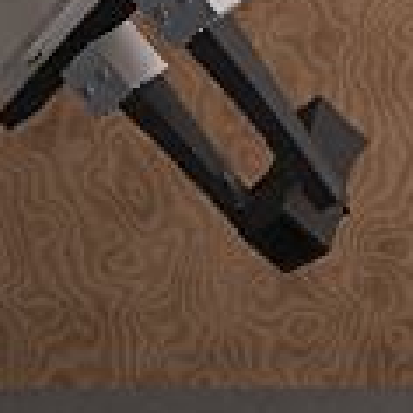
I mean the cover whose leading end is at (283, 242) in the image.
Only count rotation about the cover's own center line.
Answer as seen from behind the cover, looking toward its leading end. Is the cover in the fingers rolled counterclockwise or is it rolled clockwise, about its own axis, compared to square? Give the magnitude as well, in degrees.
0°

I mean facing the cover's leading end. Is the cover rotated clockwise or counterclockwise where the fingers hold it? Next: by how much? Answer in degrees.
0°
